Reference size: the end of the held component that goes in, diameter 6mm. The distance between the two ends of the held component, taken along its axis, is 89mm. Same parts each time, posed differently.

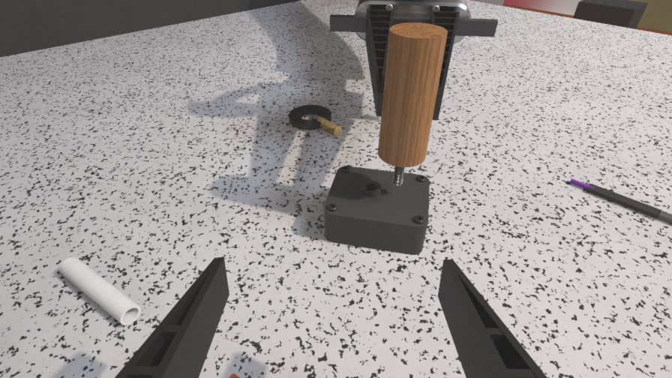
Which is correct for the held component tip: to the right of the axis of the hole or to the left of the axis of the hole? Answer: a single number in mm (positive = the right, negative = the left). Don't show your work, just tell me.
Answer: 16
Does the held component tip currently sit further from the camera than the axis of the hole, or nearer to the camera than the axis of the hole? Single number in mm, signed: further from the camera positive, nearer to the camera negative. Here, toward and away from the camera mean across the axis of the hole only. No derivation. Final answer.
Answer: -1
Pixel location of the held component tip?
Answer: [397, 183]

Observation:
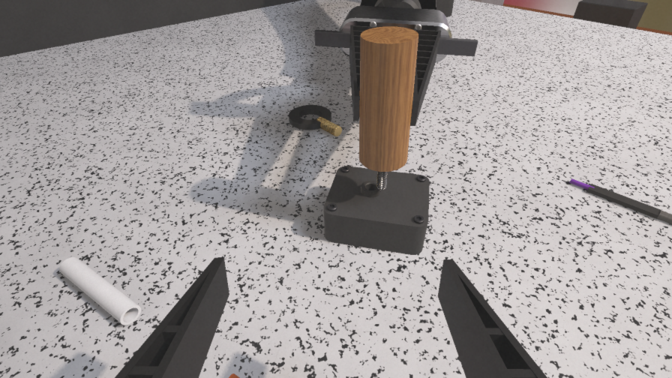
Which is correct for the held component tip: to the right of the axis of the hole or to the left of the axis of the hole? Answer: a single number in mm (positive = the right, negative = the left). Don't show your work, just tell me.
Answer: 6
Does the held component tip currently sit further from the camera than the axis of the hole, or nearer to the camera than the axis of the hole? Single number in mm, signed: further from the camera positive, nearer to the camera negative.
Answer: -5
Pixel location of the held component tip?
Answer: [381, 186]

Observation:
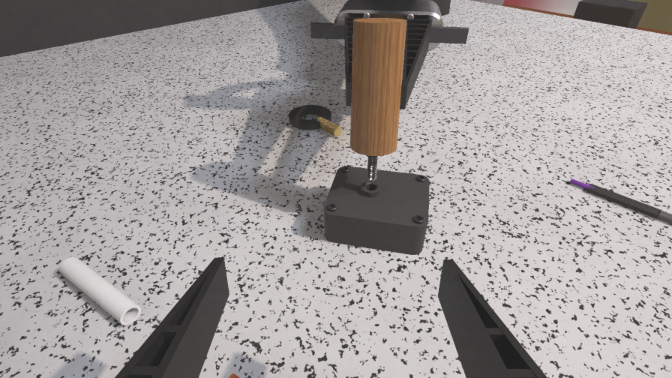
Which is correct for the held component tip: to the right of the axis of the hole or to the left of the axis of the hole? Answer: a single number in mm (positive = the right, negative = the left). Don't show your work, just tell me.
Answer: 0
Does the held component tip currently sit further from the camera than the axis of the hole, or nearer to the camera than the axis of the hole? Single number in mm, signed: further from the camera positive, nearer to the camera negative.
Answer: 0
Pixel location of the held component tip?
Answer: [371, 178]

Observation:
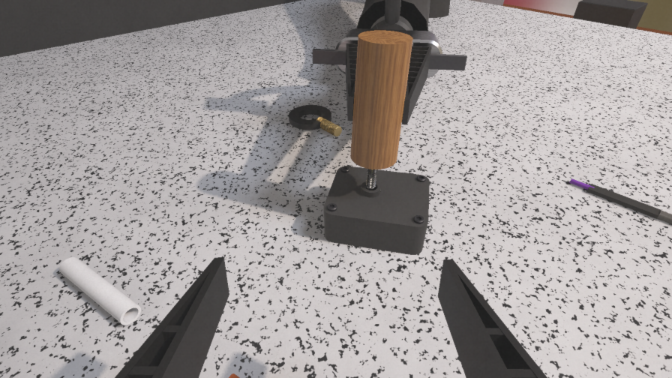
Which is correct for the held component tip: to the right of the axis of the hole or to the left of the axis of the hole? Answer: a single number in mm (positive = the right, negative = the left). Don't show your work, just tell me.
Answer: 0
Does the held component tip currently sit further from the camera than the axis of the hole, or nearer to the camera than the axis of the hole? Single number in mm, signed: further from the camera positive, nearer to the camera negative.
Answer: 0
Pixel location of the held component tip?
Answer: [370, 186]

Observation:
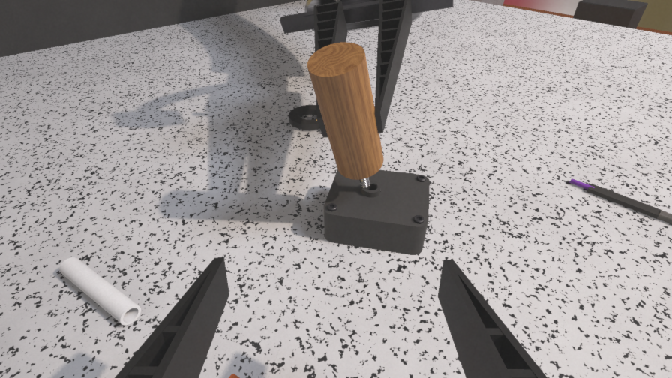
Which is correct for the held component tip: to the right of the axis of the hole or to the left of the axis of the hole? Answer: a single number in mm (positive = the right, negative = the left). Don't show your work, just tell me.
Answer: -4
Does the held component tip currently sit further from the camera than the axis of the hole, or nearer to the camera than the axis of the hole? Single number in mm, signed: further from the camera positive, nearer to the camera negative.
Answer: 0
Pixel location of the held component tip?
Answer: [365, 184]
